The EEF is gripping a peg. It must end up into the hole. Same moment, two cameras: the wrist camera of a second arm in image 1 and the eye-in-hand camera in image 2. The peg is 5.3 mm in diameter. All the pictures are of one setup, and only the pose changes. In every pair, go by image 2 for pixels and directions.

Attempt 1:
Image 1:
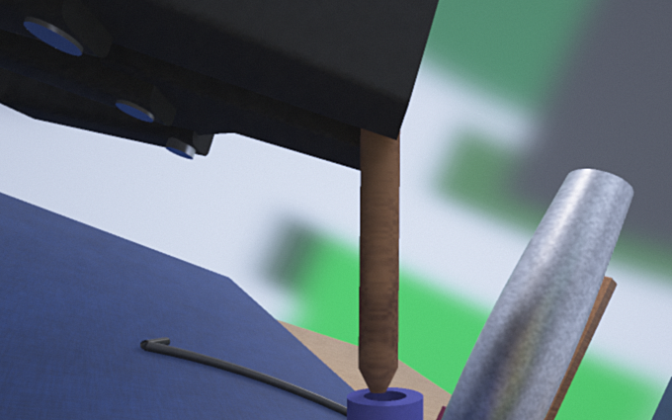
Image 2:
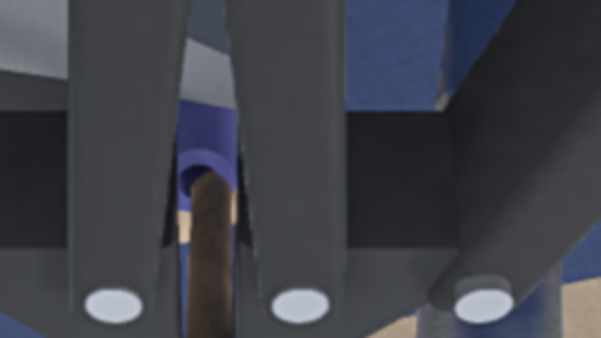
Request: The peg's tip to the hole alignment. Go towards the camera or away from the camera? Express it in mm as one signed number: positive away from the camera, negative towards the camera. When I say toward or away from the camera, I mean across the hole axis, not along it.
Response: +0.8

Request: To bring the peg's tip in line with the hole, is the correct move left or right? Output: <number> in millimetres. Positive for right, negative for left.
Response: -1.7

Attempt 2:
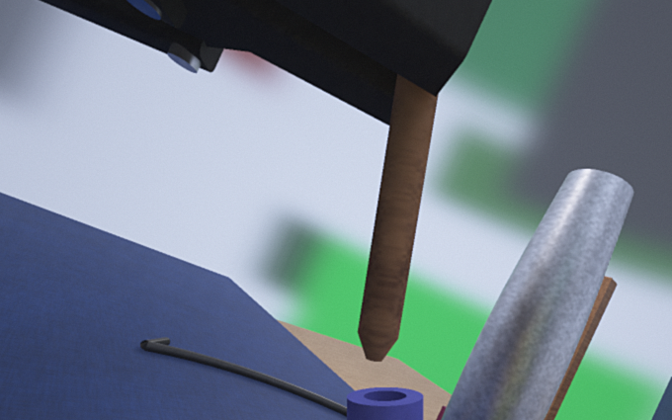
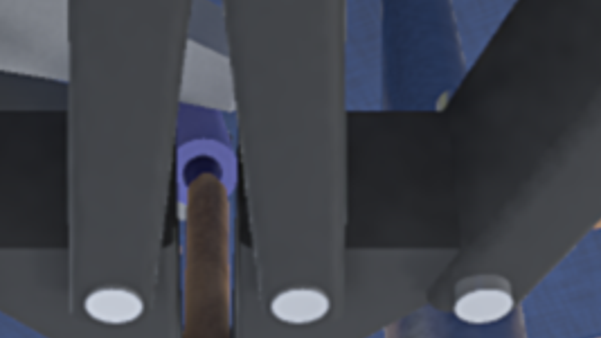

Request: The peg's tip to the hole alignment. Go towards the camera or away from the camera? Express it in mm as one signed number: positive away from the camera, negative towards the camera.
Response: +1.4

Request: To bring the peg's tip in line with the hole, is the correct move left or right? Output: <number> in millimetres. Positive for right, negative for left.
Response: -0.4

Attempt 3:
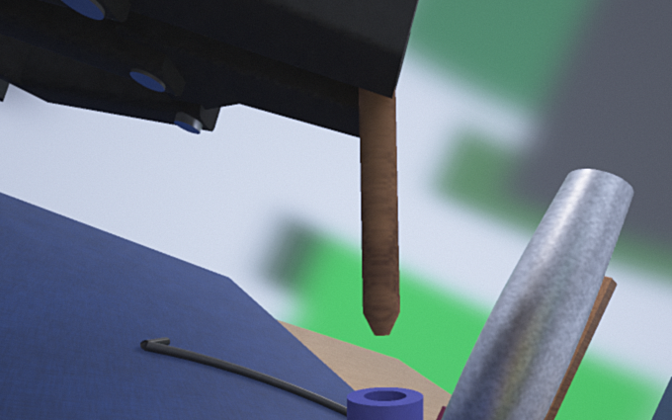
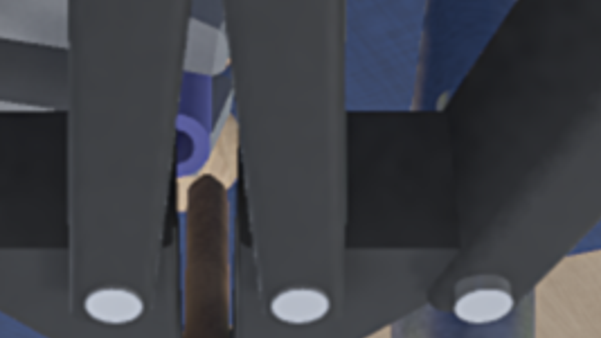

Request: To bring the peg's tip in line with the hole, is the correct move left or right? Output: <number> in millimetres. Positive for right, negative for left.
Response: -4.4

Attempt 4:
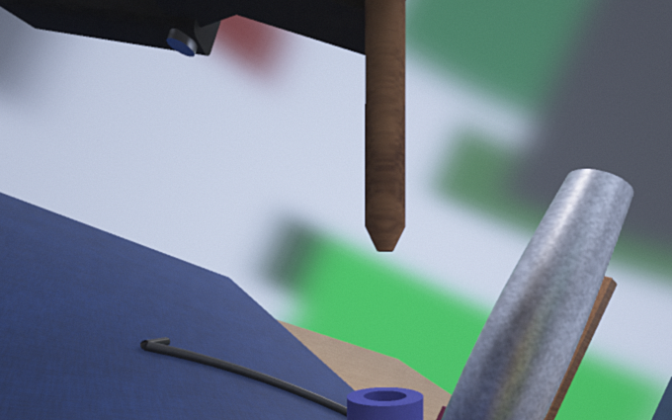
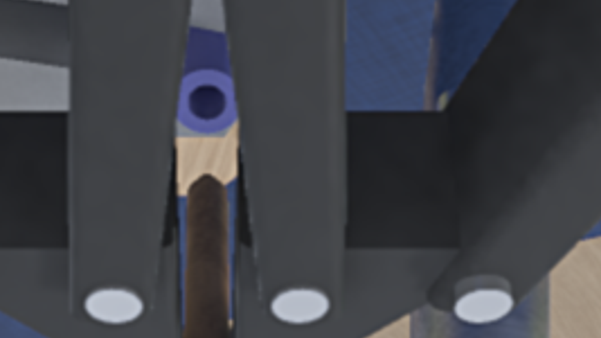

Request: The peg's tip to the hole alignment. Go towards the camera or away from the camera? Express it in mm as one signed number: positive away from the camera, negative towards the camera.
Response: 0.0

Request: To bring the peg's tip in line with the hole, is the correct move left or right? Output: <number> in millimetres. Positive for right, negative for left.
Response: 0.0

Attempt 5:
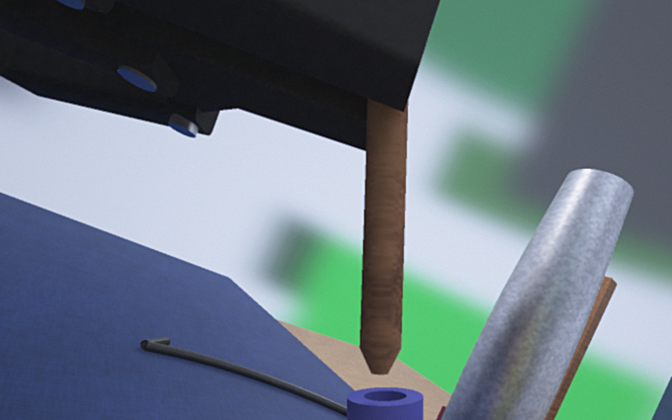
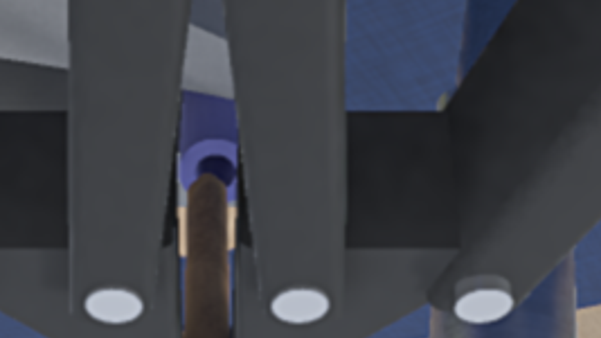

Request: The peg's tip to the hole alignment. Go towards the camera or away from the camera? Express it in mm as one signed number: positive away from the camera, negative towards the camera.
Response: +0.8

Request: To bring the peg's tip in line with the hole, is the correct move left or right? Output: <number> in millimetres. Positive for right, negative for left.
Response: +1.1
